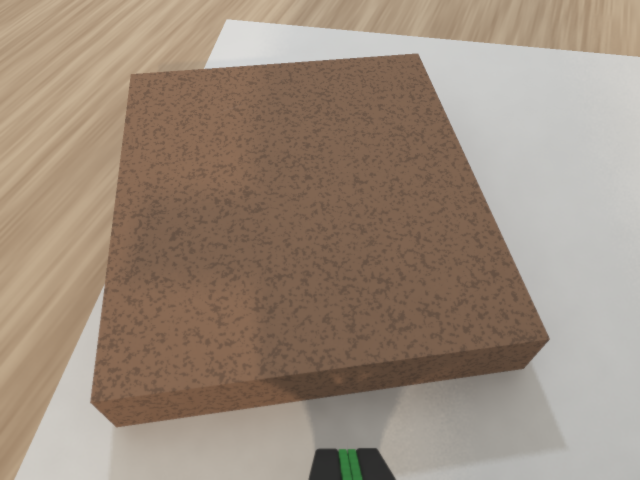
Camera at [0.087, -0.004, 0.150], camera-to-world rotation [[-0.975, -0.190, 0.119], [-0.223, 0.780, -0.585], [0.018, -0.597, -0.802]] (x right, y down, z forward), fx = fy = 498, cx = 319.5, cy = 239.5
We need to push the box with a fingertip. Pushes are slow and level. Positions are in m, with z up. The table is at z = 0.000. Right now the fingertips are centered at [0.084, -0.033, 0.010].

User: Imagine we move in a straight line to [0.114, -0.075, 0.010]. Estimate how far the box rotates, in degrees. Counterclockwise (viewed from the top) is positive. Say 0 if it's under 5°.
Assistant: -9

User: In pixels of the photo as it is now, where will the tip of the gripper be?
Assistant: [279, 313]

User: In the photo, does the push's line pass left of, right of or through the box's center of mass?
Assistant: Left of it
